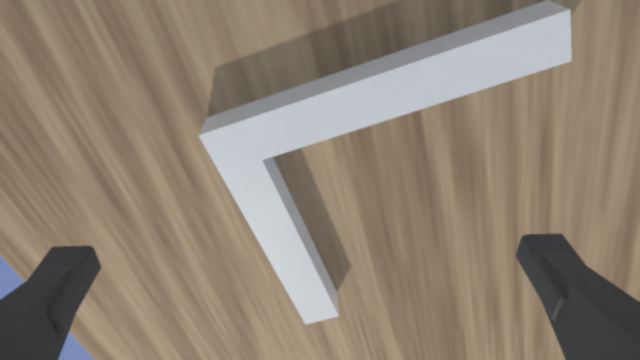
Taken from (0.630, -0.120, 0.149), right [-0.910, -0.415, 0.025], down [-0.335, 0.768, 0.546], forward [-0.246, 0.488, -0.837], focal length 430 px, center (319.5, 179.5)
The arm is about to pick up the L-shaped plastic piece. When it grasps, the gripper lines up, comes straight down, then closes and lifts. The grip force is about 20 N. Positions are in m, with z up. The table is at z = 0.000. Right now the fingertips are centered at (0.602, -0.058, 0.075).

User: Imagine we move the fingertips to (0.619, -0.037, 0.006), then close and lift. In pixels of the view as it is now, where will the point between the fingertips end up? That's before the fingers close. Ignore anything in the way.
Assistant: (246, 151)

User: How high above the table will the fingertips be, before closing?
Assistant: 0.006 m

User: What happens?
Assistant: It's held firmly, and lifts cleanly.

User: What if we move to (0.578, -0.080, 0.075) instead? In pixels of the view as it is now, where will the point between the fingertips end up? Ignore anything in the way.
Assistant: (448, 212)

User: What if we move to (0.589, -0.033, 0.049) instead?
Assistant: (314, 261)

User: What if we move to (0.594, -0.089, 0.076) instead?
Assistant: (412, 158)

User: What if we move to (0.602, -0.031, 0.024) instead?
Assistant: (278, 206)

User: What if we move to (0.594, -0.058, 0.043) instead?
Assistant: (334, 185)
